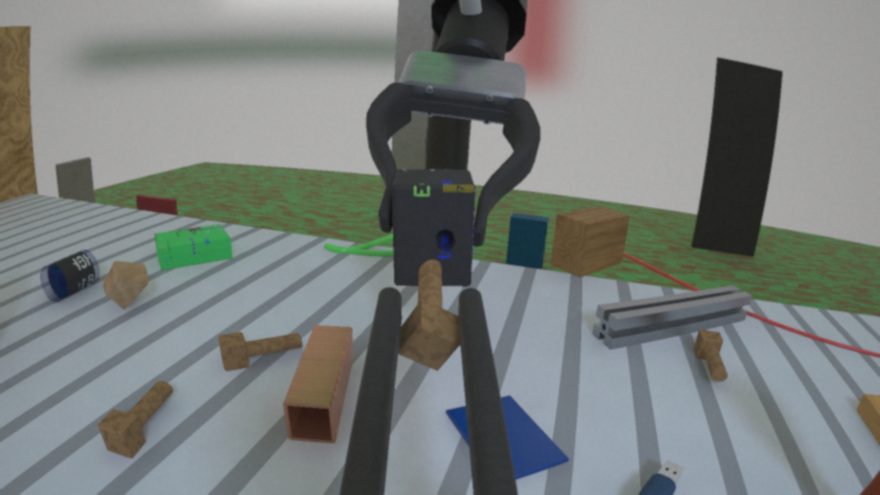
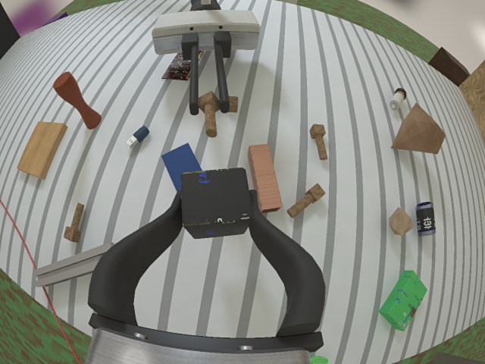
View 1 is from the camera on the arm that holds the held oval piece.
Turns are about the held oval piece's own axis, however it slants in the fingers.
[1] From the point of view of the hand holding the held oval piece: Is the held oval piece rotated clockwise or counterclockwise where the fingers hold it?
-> clockwise
